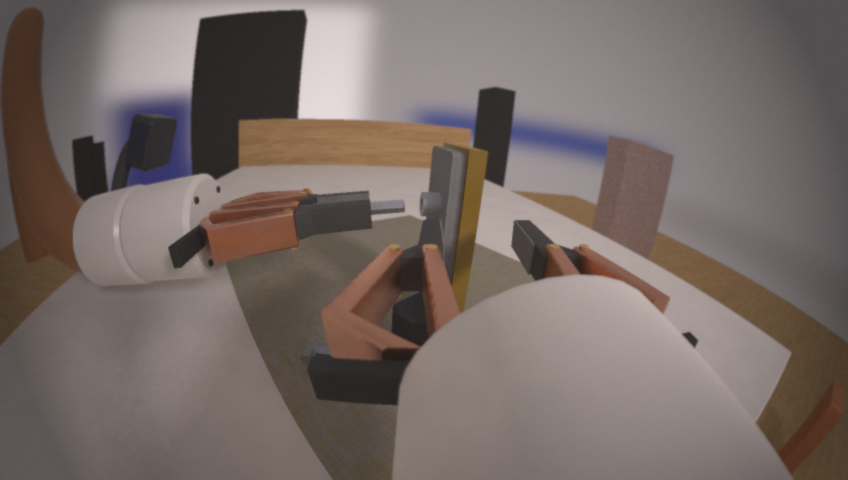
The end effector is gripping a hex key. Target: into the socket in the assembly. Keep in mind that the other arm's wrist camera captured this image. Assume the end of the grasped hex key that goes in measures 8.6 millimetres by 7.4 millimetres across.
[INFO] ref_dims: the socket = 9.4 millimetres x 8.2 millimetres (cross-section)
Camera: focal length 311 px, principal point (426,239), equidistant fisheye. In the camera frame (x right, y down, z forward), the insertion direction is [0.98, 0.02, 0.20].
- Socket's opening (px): (421,204)
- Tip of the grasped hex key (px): (404,205)
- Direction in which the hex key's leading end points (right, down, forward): [0.98, -0.09, 0.18]
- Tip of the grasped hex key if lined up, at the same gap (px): (403,203)
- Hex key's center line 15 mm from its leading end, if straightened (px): (380,204)
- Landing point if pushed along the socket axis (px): (422,206)
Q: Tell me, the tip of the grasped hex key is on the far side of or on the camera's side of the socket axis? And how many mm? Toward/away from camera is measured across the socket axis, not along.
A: Can't tell exactly from this view: somewhere between 13.0 mm to the camera's side and 2.0 mm to the far side. I'd look again from closer, or from another side.
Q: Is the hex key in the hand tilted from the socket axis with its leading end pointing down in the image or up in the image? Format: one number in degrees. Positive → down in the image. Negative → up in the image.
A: -6.4
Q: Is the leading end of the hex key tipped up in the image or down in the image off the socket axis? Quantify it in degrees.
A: 6.4° up
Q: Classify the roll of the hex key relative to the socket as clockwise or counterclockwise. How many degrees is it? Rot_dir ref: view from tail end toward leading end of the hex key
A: Hard to tell from this view: somewhere between 9.0° clockwise and 25.0° counterclockwise. A closer look or another angle would help.
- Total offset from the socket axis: 5.1 mm
